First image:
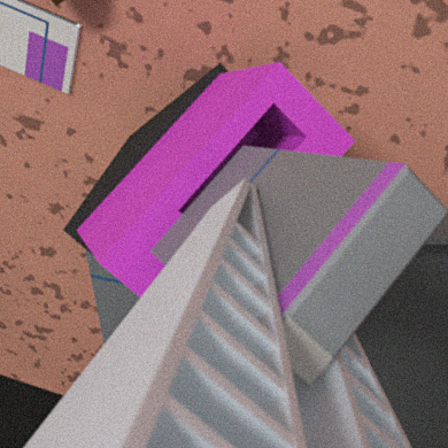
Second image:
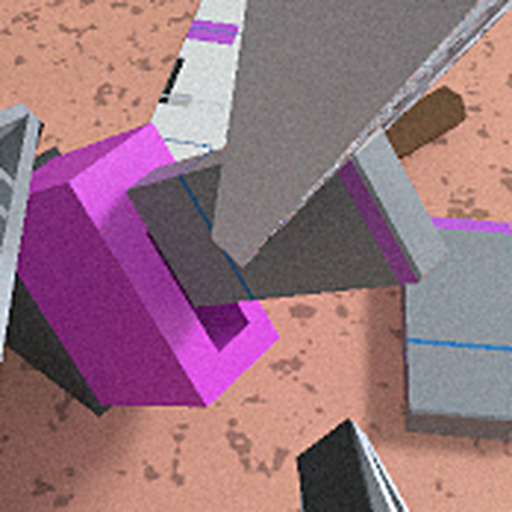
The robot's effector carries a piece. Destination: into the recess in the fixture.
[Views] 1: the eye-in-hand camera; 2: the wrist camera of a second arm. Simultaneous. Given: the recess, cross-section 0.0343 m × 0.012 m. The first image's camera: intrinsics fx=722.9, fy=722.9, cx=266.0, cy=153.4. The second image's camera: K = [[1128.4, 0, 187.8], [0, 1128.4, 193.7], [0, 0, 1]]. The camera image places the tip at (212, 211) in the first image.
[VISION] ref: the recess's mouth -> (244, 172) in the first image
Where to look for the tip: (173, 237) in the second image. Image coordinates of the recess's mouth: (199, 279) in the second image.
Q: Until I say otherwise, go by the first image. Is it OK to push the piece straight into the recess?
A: Not yet. Shift the piece 11.1 mm up in the image and 4.7 mm away from the camera. Then guide it straight in.

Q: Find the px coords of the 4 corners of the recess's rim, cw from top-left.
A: (273, 102), (306, 136), (214, 243), (178, 210)

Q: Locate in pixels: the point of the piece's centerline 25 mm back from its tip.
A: (246, 226)

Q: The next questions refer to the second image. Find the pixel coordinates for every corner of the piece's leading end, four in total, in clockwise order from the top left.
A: (127, 192), (152, 172), (217, 281), (193, 302)

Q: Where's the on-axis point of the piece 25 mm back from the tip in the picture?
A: (236, 225)

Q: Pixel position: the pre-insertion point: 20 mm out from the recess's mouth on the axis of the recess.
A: (249, 272)

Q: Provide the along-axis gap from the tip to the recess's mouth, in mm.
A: 0.2

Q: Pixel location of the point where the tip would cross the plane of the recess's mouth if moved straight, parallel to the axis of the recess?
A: (172, 238)

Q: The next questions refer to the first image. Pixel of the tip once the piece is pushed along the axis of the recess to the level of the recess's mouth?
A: (212, 211)
